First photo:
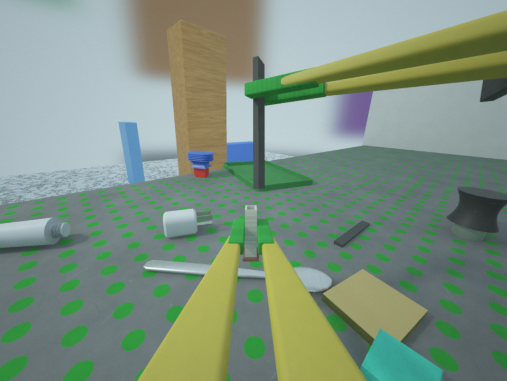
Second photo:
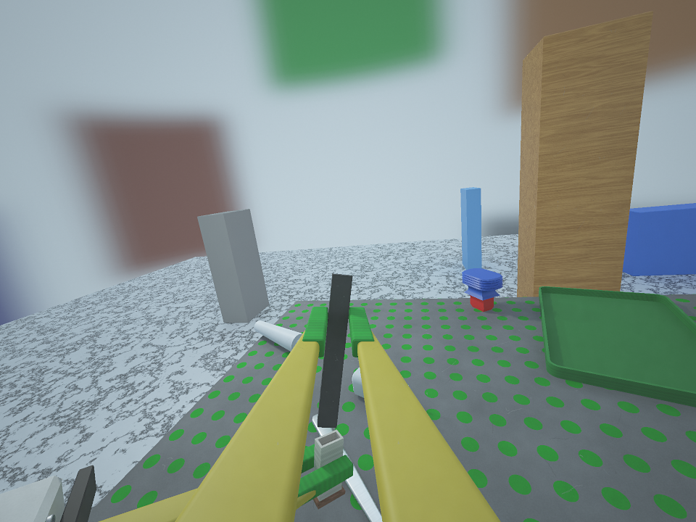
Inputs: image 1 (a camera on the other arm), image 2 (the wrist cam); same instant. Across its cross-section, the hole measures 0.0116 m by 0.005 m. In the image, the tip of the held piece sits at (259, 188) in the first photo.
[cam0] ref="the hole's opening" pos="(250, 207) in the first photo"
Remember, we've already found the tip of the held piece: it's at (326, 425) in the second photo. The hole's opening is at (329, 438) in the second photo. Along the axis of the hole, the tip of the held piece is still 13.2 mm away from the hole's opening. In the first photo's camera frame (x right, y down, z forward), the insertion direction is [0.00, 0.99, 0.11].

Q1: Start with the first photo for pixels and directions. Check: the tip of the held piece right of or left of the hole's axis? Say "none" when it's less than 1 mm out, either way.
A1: right
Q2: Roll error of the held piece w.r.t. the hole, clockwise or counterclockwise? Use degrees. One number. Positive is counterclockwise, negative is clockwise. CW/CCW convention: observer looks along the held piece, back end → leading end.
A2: -27
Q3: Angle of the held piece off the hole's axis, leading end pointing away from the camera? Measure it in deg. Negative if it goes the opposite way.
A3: -5
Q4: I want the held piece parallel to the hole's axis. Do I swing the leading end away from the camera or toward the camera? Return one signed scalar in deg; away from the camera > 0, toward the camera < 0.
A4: 5
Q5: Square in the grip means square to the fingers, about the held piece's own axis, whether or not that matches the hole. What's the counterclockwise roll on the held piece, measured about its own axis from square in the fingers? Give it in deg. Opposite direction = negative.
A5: 5
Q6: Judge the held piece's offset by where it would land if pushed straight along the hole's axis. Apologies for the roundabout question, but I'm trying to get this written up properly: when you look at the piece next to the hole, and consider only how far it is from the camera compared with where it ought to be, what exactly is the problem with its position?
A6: It's too close to the camera
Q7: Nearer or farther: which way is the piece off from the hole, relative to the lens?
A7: Nearer
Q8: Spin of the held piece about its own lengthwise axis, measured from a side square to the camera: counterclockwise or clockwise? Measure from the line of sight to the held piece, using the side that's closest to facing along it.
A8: clockwise
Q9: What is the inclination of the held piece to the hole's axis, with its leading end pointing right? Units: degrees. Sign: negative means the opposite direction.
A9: 0
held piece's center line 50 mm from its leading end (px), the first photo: (259, 109)
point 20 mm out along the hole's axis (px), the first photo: (250, 177)
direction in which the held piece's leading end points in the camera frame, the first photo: [0.00, 1.00, 0.03]
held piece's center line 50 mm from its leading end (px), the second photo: (336, 331)
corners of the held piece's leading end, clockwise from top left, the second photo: (317, 422), (336, 423), (336, 427), (317, 427)
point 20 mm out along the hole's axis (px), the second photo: (330, 404)
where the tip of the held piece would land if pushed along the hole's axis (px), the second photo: (326, 448)
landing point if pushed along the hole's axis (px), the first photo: (259, 209)
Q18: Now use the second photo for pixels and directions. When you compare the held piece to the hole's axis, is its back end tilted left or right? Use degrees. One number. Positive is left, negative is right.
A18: -4
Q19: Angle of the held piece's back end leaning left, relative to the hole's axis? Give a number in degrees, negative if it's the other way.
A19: -4
